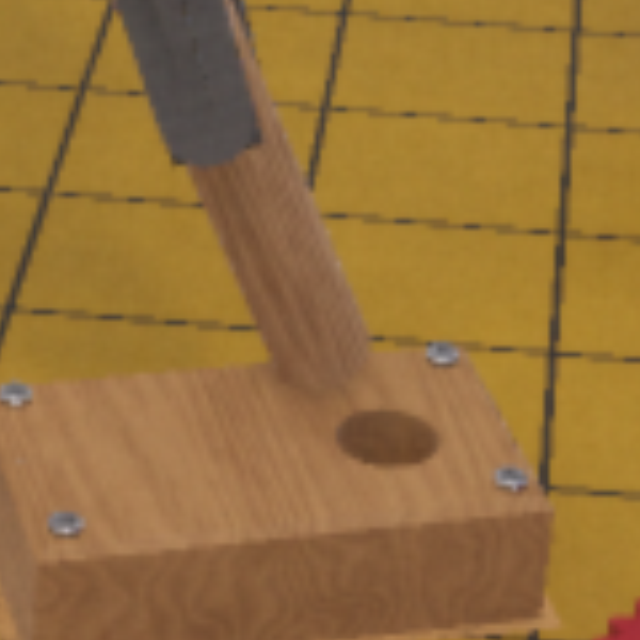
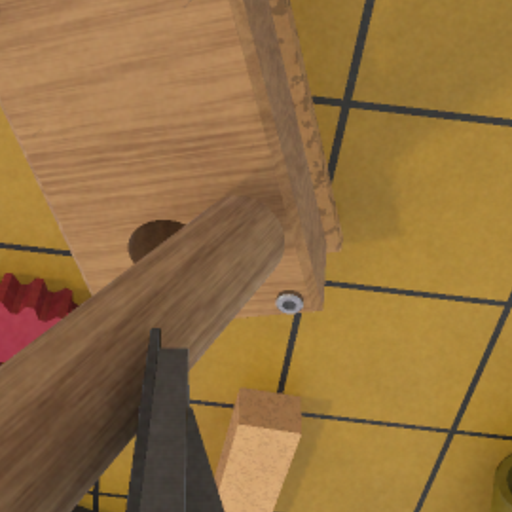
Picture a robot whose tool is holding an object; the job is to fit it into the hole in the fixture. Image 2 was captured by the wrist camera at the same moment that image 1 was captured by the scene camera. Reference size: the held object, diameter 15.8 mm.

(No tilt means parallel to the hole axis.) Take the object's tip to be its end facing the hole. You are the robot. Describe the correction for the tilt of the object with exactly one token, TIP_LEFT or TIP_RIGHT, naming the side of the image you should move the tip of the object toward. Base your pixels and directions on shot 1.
TIP_LEFT

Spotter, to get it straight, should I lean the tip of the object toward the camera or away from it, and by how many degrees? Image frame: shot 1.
Toward the camera, 15.2°

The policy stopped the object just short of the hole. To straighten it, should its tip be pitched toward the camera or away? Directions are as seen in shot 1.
Its tip should be pitched toward the camera.

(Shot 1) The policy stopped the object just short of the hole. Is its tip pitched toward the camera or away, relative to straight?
Its tip is pitched away from the camera.

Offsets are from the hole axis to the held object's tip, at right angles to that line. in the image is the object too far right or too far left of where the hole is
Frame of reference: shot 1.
too far left

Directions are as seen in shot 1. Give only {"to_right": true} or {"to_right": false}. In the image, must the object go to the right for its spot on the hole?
{"to_right": true}

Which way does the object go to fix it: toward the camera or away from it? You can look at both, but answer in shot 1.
Toward the camera, 14 mm.

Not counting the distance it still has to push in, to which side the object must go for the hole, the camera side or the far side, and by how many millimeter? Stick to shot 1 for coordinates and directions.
To the camera side, 14 mm.
